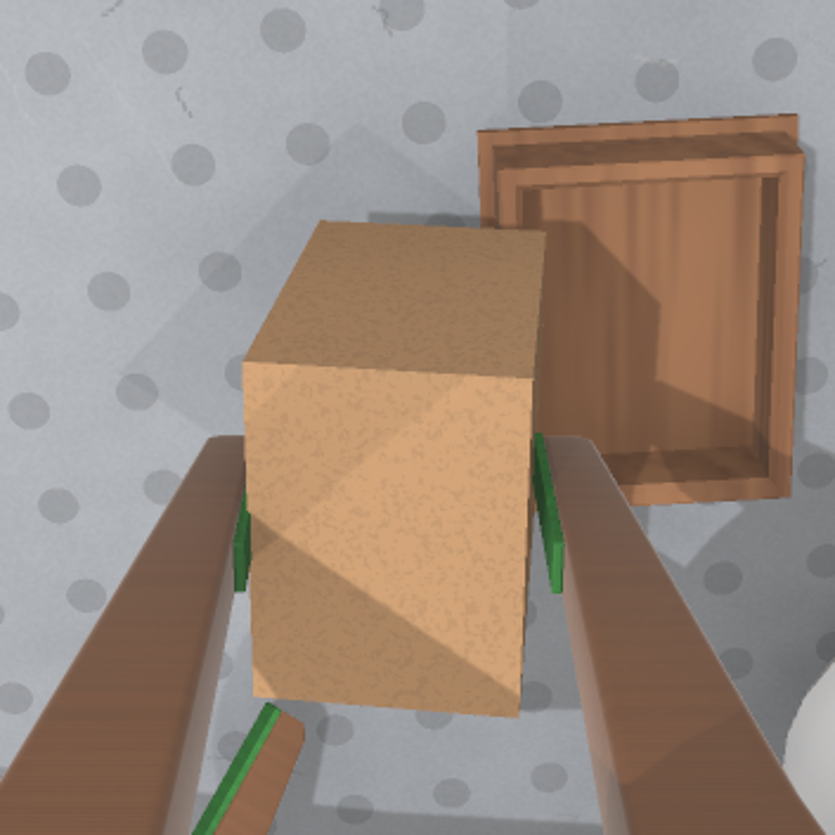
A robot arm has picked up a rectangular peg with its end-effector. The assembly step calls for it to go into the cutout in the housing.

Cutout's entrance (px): (651, 342)
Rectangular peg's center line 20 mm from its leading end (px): (411, 441)
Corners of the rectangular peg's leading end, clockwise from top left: (319, 220), (546, 231), (534, 509), (323, 495)
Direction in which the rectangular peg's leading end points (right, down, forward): [0.11, -0.32, 0.94]
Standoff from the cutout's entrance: 0.006 m
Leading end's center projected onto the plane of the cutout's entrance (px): (429, 351)
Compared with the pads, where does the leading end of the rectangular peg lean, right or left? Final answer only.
Right
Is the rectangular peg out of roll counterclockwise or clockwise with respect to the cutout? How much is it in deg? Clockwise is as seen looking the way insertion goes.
3° clockwise
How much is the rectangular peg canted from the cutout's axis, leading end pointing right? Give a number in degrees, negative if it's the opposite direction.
7
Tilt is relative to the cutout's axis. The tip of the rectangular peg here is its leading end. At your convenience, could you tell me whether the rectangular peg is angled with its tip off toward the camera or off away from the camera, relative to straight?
Away
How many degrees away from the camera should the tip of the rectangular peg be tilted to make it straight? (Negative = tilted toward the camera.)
-2°
